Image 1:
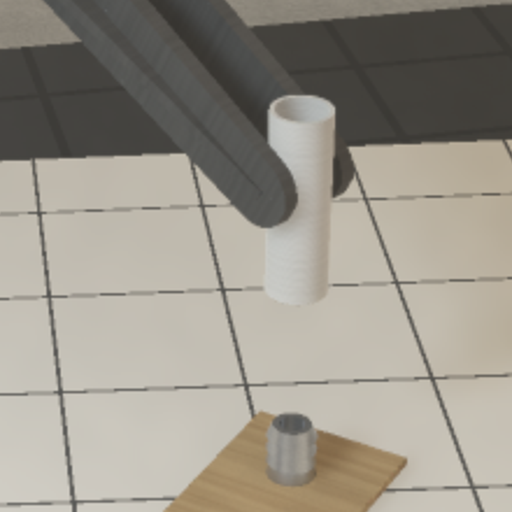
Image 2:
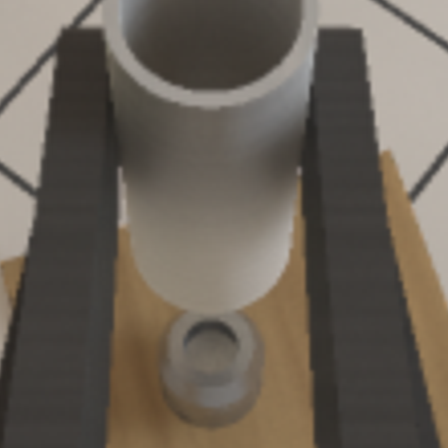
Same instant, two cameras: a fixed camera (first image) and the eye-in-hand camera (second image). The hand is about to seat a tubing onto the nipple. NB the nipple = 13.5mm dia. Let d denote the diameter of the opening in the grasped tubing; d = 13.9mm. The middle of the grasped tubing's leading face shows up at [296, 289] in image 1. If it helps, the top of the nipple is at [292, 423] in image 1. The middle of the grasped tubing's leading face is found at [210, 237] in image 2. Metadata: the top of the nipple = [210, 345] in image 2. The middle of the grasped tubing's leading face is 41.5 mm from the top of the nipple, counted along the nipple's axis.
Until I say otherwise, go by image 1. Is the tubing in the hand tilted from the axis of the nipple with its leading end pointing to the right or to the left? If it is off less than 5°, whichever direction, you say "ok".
ok

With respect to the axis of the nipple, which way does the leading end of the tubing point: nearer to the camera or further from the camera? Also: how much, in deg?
0°

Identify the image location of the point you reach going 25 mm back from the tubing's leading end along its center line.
[298, 205]

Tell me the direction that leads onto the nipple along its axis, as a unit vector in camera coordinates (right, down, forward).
[0.05, 0.90, 0.43]

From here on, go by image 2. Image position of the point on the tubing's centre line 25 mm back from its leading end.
[210, 145]

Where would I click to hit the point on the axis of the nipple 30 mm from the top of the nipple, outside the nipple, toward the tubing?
[210, 270]

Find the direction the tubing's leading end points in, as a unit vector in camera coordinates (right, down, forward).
[0.00, 0.41, 0.91]

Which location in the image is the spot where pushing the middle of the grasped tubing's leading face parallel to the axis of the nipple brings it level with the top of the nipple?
[210, 346]

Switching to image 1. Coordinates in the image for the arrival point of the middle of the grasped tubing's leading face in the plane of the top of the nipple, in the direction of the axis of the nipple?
[292, 423]

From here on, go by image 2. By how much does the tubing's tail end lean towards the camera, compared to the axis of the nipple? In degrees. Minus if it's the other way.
0
